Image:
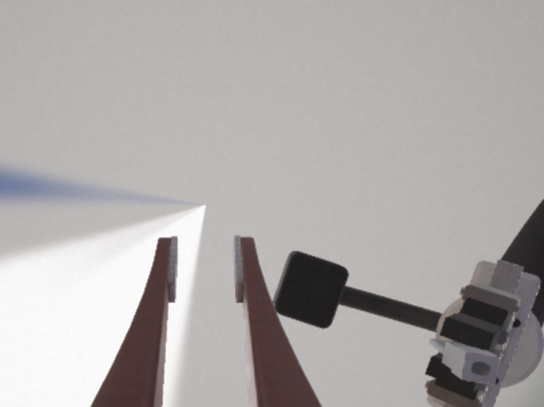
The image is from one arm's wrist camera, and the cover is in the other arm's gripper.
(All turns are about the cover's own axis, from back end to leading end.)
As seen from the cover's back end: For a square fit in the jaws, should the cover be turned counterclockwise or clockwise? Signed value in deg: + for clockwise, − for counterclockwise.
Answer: -9

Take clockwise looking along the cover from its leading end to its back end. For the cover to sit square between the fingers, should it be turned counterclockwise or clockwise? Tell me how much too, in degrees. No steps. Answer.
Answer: Clockwise, 9°

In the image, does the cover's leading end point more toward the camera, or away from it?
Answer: Toward

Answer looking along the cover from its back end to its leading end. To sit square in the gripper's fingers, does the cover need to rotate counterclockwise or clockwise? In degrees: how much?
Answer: Counterclockwise, 9°
